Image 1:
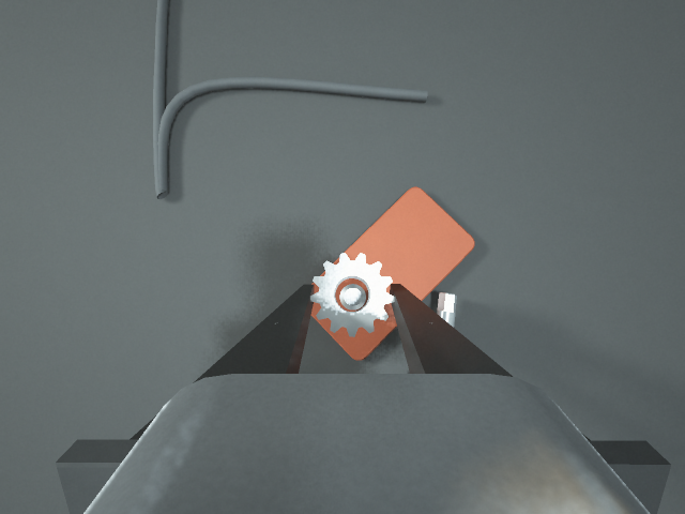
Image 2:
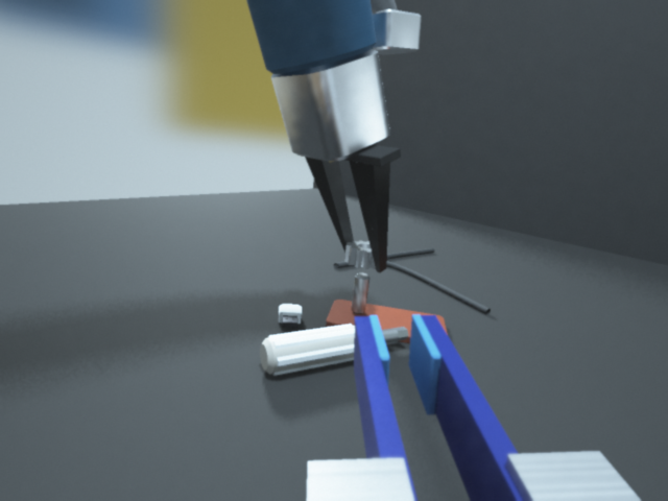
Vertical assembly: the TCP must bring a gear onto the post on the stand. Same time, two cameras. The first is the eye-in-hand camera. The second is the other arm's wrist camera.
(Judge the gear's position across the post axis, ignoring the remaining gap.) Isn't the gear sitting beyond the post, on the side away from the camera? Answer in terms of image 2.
Yes

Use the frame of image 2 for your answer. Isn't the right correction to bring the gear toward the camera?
Yes

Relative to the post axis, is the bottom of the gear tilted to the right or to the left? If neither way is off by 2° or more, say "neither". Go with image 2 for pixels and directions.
neither

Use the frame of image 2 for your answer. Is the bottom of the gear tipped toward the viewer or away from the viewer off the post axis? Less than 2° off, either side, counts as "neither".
neither
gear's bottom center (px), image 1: (352, 294)
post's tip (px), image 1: (352, 296)
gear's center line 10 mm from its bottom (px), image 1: (352, 294)
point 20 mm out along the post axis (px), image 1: (353, 295)
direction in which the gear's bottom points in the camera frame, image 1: [0.02, 0.13, 0.99]
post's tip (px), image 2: (362, 274)
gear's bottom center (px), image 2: (364, 262)
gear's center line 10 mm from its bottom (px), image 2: (366, 251)
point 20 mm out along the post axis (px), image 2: (365, 251)
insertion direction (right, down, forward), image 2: [-0.10, 0.95, 0.28]
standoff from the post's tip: 10 mm
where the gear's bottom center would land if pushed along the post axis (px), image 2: (363, 274)
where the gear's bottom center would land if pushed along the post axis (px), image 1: (351, 295)
